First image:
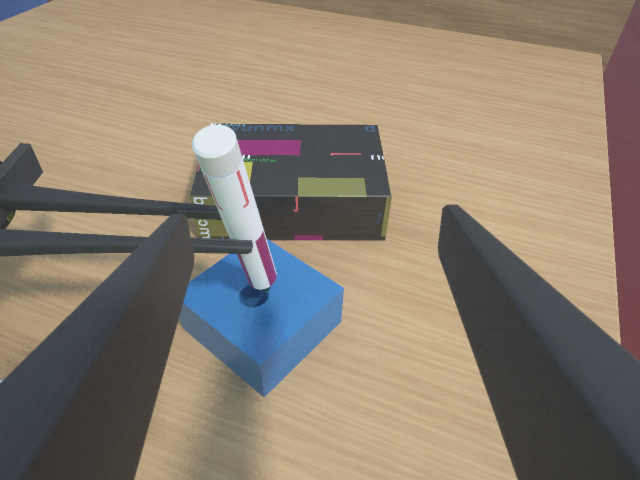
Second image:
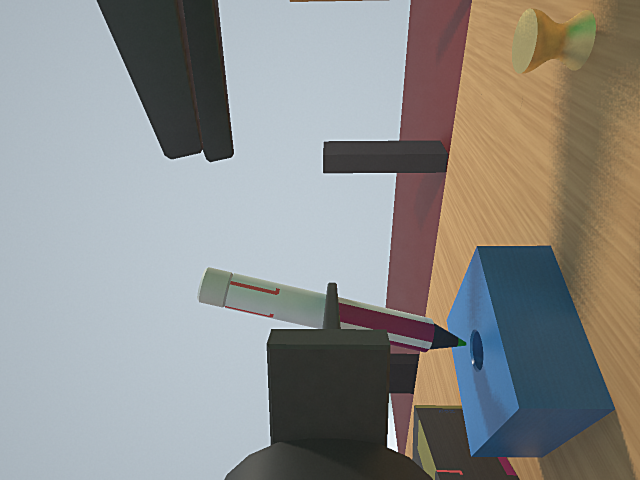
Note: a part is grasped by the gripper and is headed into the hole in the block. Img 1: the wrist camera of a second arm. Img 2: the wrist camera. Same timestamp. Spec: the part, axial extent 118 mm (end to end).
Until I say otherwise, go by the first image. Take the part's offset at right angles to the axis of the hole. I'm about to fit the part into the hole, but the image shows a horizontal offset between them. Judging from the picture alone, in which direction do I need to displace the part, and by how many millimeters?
Left, 8 mm.
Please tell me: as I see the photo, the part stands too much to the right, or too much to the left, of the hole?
Too much to the right
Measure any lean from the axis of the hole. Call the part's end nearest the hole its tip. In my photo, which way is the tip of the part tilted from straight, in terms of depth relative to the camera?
Away from the camera
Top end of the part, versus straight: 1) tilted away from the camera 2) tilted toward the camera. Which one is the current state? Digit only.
2
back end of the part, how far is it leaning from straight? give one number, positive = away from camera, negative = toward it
-14°
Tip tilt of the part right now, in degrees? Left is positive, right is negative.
-7°
